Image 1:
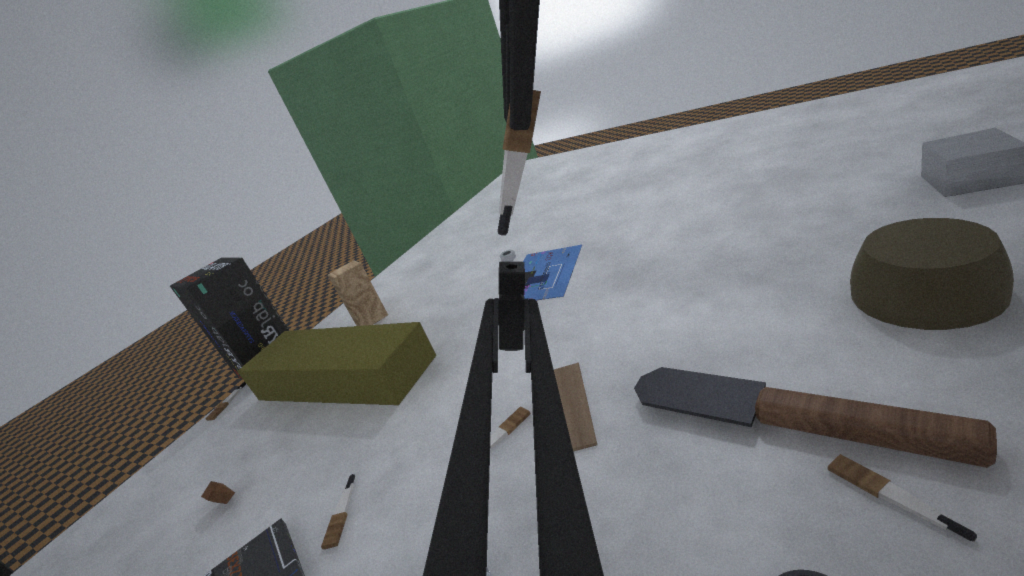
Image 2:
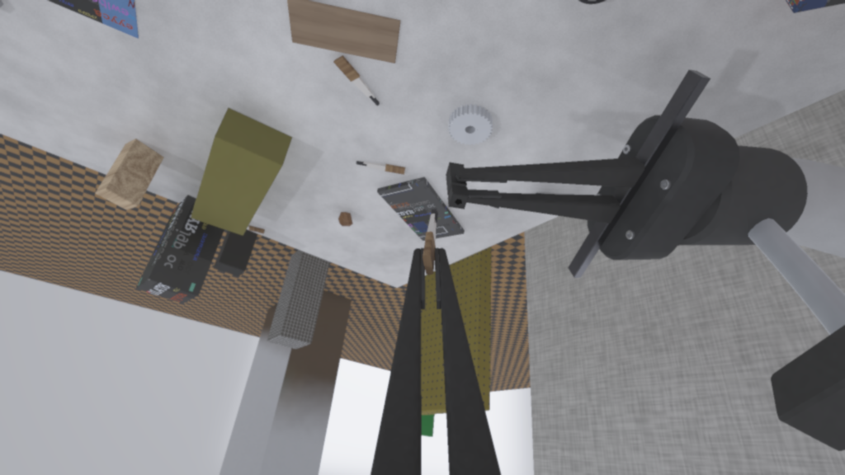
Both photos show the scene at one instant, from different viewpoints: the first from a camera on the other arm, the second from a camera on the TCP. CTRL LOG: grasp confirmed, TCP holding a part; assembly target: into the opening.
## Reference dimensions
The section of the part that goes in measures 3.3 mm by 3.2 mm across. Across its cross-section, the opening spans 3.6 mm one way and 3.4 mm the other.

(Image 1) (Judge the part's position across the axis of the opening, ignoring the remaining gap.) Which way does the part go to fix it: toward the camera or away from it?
Toward the camera, 10.9 mm.

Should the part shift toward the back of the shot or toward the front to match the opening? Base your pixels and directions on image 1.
Toward the front

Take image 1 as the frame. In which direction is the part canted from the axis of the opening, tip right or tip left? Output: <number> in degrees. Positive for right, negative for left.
-9.4

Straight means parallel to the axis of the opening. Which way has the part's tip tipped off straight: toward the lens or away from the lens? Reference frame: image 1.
Toward the lens, by 6.7°.

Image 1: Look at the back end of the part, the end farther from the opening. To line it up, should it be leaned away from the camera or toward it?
Toward it

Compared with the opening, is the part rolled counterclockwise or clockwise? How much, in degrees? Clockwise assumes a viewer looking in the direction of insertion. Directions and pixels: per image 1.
Can't tell exactly from this view: somewhere between 15.0° counterclockwise and 48.0° counterclockwise. A closer look or another angle would help.
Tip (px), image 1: x=502, y=234
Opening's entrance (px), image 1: x=511, y=266
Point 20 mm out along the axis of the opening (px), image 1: x=512, y=203
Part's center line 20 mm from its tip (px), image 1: x=512, y=170
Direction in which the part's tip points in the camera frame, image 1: [-0.17, 0.91, 0.38]
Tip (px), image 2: x=434, y=211
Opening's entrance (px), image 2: x=458, y=201
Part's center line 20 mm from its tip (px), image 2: x=431, y=233
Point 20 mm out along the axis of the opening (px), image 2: x=461, y=229
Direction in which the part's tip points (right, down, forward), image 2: [0.08, -0.51, 0.86]
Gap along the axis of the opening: 5.8 mm
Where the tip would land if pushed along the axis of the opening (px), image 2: x=434, y=203
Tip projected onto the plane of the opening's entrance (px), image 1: x=502, y=251
